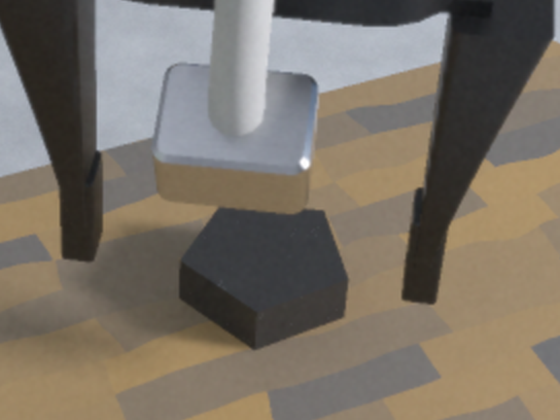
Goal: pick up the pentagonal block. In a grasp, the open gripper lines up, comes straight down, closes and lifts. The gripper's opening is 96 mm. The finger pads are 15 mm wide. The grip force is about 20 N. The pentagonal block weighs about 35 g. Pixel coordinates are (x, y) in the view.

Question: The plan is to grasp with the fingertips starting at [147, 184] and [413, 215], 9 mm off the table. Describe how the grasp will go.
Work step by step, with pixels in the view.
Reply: Way in: clear.
Between the pads: nothing. They close 6 mm to the side of it.
Answer: The fingers miss it, and close on air.
